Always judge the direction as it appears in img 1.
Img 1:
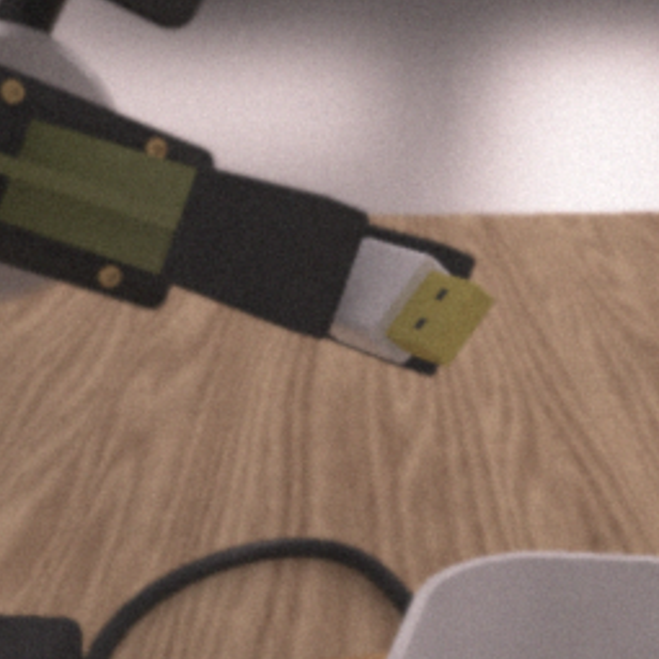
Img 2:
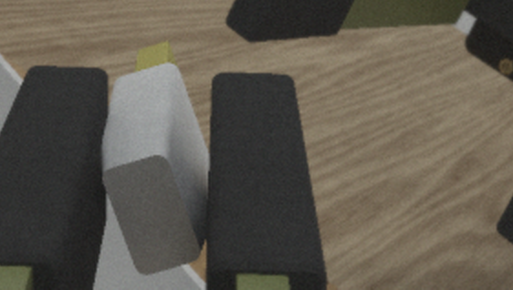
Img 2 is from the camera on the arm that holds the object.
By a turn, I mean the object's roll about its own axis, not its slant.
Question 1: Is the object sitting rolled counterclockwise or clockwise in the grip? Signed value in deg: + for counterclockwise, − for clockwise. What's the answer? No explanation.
-20
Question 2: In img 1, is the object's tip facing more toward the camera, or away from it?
toward
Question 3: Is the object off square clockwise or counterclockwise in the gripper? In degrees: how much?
clockwise, 20°
